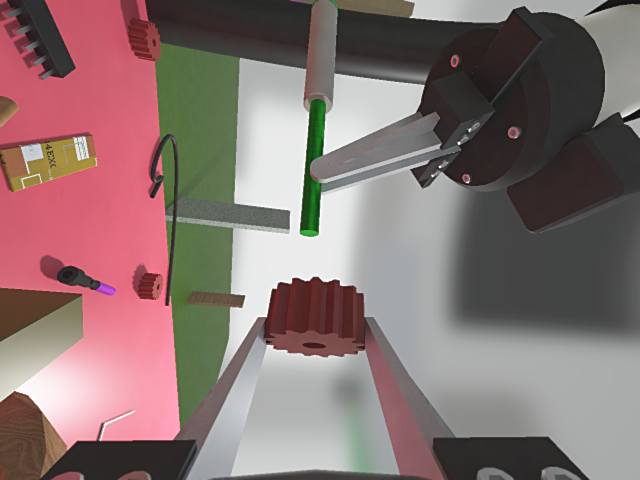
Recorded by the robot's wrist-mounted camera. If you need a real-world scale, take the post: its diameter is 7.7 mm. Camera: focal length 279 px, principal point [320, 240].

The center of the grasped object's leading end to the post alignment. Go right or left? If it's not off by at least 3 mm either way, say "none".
left

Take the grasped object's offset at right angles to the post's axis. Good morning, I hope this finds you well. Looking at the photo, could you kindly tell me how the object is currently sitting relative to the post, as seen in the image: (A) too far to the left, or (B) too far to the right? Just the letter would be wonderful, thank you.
B

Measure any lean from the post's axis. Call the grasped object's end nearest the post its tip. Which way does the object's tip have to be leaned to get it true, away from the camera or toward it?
Toward

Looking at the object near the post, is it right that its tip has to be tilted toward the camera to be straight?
Yes

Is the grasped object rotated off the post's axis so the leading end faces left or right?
right

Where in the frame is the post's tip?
[309, 233]

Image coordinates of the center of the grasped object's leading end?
[317, 297]

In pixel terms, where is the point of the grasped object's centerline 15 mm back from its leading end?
[314, 340]

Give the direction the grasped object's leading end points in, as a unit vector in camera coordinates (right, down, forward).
[0.07, -0.82, 0.56]

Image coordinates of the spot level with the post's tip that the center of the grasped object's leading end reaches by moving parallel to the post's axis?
[321, 233]
